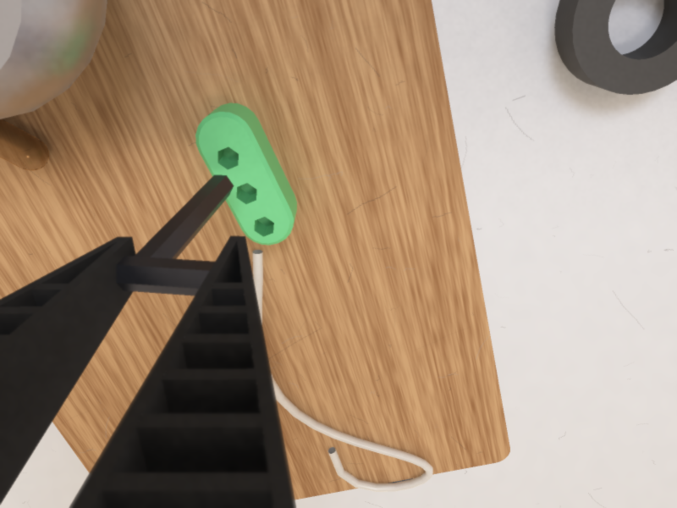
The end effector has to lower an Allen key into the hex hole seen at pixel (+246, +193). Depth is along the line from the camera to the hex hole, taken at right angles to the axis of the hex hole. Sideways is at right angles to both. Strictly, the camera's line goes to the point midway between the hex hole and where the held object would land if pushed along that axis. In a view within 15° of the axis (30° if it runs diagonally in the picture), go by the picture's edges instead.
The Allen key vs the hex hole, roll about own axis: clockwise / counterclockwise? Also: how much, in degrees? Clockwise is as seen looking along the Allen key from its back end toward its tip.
22° clockwise
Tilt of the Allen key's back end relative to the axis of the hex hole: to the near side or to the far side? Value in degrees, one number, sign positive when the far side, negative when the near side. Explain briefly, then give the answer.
Tip at (222, 184)
50 mm back along its center line: (158, 254)
If it were straight, that would be at (181, 246)
The difference has a component of 19.1 px to the far side
At about 3.24 px/mm, that's 19.1 / 3.24 = 5.9 mm
Its back end leans asin(5.9 / 50) = 7° that way, so its tip points to the near side
=> 7
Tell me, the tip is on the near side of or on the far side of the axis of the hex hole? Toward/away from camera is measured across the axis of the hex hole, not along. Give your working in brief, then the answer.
Tip at (222, 184), hex hole at (246, 193)
Gap along the axis ≈ 19.3 mm
Pushed straight in, it lands at (233, 168)
Its miss has a component of 14.9 px to the near side
Scale that way ≈ 2.38 px/mm
Offset = 14.9 / 2.38 = 6.3 mm
=> near side
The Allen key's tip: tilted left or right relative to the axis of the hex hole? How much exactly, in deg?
5° right
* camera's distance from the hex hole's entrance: 20.3 cm
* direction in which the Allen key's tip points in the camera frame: [0.14, -0.49, 0.86]
